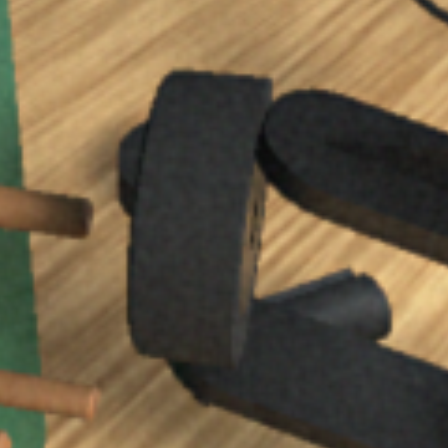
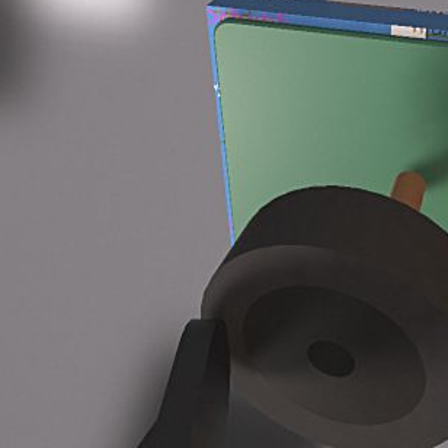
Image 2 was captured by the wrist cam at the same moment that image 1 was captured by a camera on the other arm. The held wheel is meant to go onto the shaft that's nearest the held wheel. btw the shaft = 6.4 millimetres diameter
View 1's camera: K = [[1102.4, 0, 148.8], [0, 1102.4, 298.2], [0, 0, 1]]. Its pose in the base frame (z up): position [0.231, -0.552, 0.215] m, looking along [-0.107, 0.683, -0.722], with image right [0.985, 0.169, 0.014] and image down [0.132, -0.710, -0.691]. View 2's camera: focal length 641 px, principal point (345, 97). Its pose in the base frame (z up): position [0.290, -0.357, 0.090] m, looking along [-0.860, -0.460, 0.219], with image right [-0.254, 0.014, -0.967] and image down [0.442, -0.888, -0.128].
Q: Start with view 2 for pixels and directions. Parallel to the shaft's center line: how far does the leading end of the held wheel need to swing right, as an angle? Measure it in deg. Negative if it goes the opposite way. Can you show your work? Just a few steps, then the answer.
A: Leading end at (358, 288)
10 mm back along its center line: (339, 336)
If it were straight, that would be at (342, 336)
The difference has a component of 2.7 px left
At about 6.68 px/mm, that's 2.7 / 6.68 = 0.4 mm
Its tail end leans asin(0.4 / 10) = 2° that way, so its leading end points right
Answer: -2
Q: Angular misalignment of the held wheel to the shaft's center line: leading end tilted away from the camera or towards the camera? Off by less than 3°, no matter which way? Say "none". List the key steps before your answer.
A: Leading end at (358, 288)
10 mm back along its center line: (339, 336)
If it were straight, that would be at (342, 336)
The difference has a component of 0.4 px away from the camera
At about 4.45 px/mm, that's 0.4 / 4.45 = 0.1 mm
Its tail end leans asin(0.1 / 10) = 1° that way, so its leading end points towards the camera
Answer: none
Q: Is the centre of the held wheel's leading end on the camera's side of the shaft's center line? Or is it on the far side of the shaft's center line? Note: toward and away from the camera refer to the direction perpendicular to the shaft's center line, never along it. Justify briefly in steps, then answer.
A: View 2: leading end at (358, 288), shaft at (391, 249)
View 1: leading end at (156, 213), shaft at (89, 219)
Let g be the gap along the axis, d the offset away from view 2's camera, and s the offset to the right in view 2
s ≈ -3.4 mm
In view 2 it looks 7.6 mm out along the axis: 0.68 g + 0.73 d + 0.02 s = 7.6
In view 1 it looks 9.5 mm out along the axis: 0.98 g - 0.16 d + 0.1 s = 9.5
Solving: g = 10.2 mm, d = 1.0 mm
Answer: far side
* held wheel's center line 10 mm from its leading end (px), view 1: (224, 221)
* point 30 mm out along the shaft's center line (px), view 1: (289, 249)
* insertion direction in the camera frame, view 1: [-0.98, -0.15, 0.13]
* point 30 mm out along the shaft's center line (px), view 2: (348, 396)
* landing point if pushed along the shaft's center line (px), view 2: (371, 247)
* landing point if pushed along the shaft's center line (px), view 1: (88, 203)
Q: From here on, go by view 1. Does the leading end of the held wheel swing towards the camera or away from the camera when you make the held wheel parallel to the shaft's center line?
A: towards
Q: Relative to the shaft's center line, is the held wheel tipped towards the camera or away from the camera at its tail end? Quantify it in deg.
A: 2° towards
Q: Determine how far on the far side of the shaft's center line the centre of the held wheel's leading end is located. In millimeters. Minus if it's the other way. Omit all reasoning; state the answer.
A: -2.6
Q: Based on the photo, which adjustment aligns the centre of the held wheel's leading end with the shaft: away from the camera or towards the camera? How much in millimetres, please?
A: 2.6 mm away
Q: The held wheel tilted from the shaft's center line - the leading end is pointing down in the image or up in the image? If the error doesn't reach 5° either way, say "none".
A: none
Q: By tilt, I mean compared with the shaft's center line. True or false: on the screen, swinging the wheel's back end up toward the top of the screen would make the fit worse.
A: True
